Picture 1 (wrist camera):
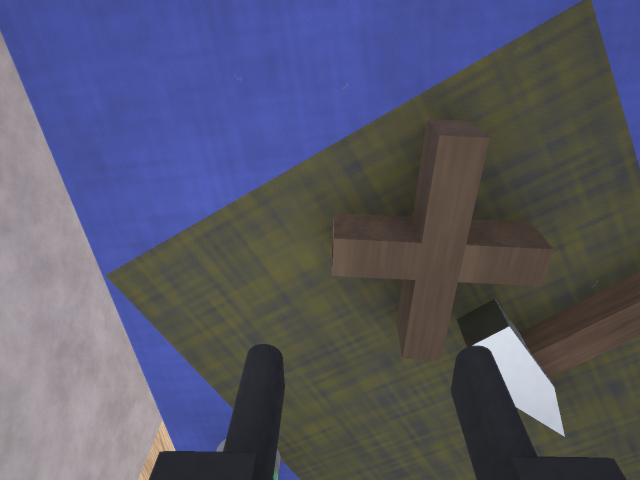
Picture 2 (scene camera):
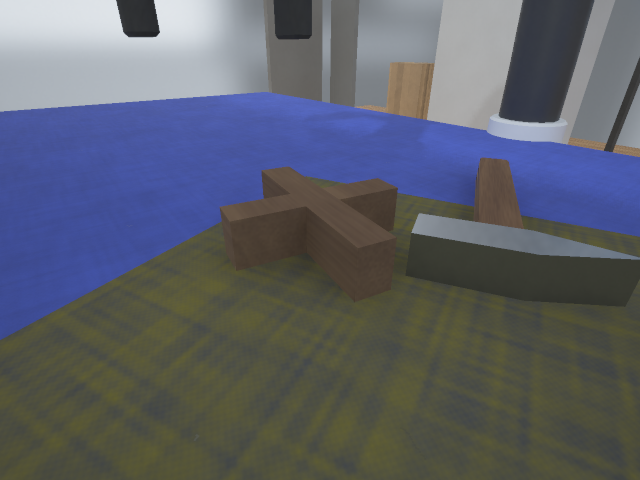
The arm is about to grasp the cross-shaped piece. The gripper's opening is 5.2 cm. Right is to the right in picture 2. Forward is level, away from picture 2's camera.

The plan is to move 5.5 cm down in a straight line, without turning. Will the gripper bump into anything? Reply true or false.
false
